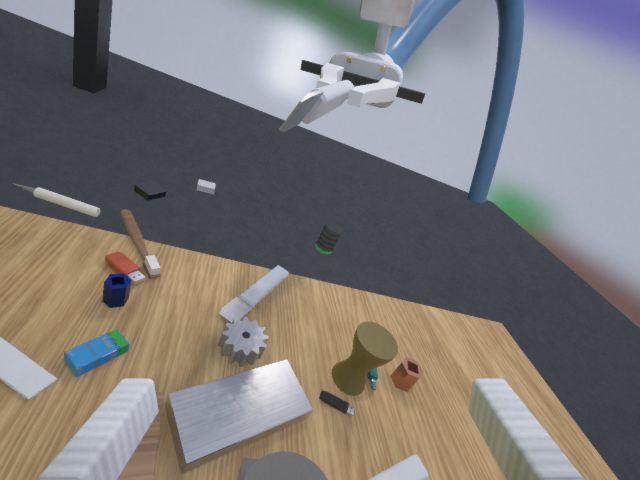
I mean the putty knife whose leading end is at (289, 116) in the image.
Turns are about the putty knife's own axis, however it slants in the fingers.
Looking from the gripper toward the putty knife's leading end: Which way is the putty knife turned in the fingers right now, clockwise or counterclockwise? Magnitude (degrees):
counterclockwise, 28°

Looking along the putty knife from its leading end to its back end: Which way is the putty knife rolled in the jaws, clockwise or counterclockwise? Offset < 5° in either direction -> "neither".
clockwise

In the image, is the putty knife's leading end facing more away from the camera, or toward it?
toward
